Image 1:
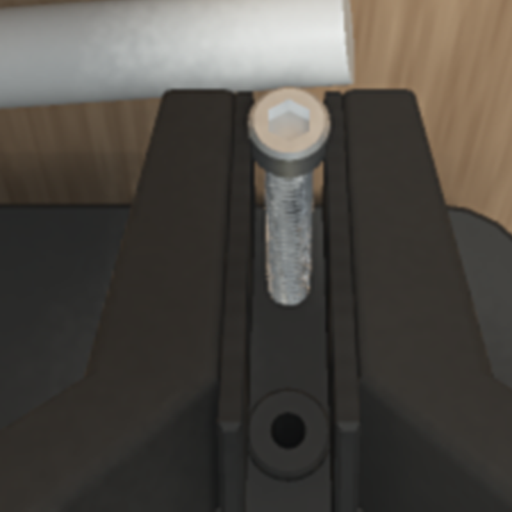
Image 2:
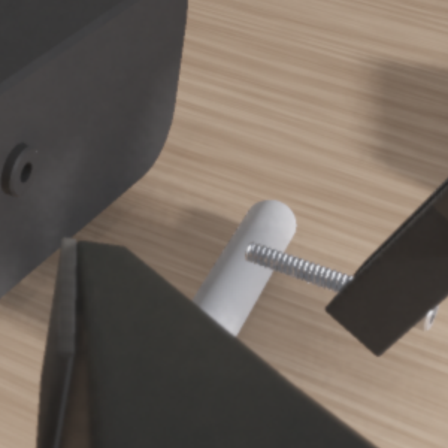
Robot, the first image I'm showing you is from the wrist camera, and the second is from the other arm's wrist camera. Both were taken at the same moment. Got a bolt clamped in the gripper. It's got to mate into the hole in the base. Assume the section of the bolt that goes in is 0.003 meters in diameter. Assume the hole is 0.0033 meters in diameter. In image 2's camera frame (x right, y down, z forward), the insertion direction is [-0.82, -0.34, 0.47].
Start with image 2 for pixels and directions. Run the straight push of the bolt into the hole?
Yes. It's lined up and straight, so push it straight in.
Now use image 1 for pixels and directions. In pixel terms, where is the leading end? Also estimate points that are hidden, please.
[288, 286]
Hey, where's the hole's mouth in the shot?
[288, 430]
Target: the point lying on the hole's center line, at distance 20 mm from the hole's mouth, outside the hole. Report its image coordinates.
[288, 358]
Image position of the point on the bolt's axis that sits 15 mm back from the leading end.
[288, 198]
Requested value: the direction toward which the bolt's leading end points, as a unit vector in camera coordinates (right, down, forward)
[0.00, 0.58, 0.81]
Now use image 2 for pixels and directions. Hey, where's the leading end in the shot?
[248, 250]
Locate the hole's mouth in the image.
[26, 172]
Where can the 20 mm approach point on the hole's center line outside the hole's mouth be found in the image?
[146, 214]
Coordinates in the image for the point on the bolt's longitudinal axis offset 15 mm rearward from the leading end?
[353, 287]
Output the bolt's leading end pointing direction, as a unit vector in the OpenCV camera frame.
[-0.82, -0.34, 0.47]
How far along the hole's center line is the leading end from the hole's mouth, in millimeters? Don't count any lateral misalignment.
36 mm
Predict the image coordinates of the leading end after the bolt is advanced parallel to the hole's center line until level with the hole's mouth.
[25, 172]
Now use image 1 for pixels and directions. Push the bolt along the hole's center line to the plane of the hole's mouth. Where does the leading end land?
[288, 430]
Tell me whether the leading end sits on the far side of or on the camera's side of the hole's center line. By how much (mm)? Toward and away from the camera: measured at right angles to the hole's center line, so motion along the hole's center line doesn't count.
0 mm
